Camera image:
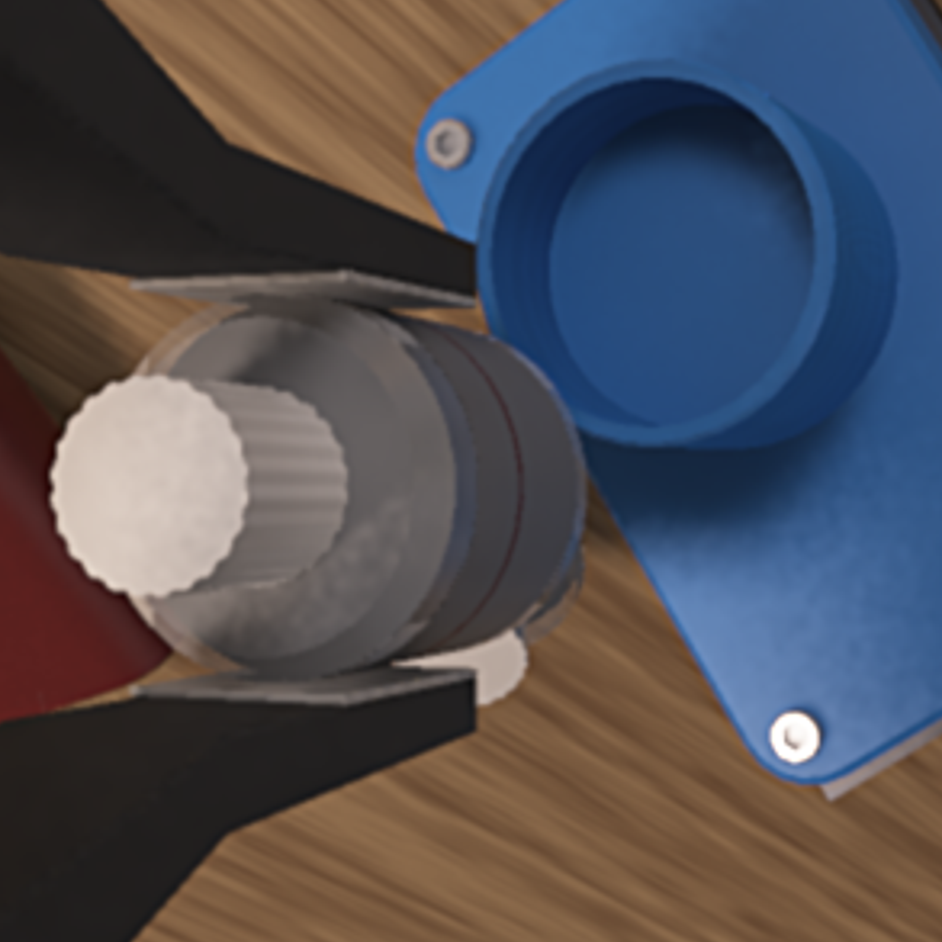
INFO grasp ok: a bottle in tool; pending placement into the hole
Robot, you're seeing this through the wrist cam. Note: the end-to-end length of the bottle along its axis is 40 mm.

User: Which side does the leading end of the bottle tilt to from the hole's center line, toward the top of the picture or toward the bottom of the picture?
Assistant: Down
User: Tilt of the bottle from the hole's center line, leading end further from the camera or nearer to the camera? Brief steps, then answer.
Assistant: If it were straight, the bottle would be seen about 29° from end-on
It's seen about 26° from end-on
Its rear end leans 29 - 26 = 3° nearer to the camera, so its leading end points further from the camera
Answer: Further
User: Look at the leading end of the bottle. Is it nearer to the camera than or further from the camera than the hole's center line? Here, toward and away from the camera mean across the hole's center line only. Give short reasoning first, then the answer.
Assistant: Leading end at (443, 489), hole at (648, 252)
Gap along the axis ≈ 0.9 mm
Pushed straight in, it lands at (448, 489)
Its miss has a component of 174.5 px further from the camera
Scale that way ≈ 10.94 px/mm
Offset = 174.5 / 10.94 = 16.0 mm
Answer: Further
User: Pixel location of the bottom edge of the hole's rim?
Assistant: (630, 425)
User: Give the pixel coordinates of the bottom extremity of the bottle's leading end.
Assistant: (428, 625)
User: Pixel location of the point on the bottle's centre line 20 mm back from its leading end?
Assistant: (320, 487)
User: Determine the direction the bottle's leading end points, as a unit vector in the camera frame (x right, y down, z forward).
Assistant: [0.22, 0.01, 0.98]
